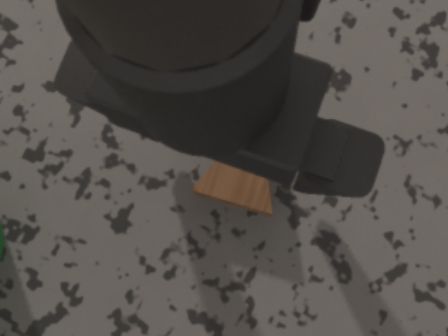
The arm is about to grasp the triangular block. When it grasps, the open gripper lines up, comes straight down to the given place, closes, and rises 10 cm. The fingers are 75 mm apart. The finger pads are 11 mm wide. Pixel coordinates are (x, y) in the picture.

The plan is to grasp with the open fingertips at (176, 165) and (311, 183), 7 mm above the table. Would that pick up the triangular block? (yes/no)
yes
